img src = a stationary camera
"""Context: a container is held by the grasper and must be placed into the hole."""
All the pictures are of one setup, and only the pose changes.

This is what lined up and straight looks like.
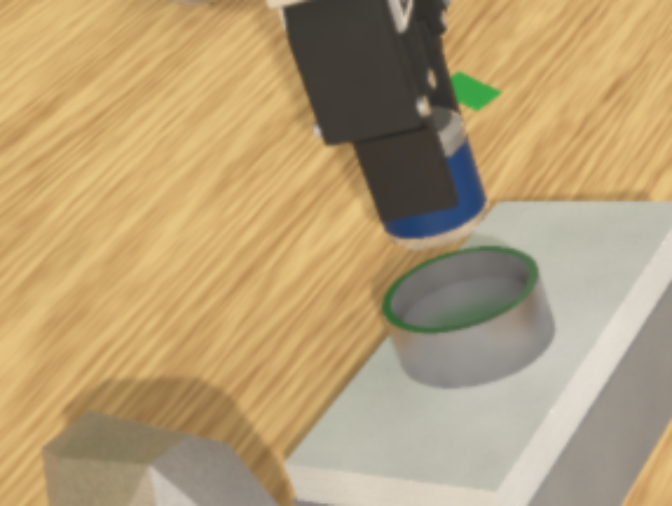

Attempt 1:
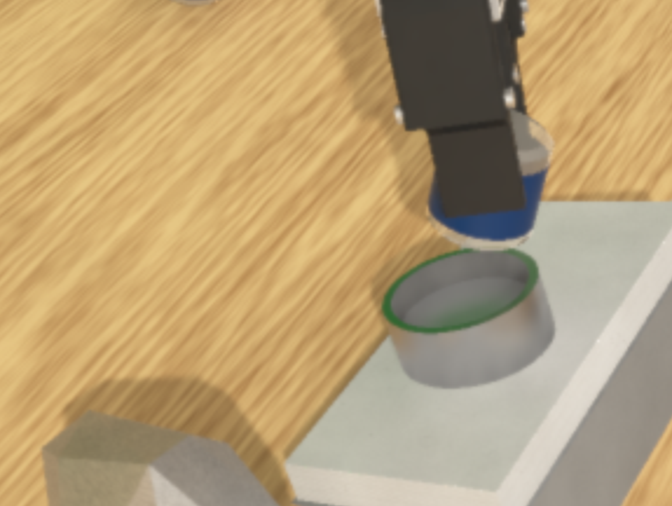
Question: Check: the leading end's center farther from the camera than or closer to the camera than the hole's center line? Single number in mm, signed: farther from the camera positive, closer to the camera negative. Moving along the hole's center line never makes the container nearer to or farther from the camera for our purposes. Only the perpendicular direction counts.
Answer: -0.7
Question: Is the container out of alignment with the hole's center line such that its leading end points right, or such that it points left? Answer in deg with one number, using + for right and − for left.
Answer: -25
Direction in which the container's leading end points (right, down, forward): [-0.07, 0.86, 0.51]
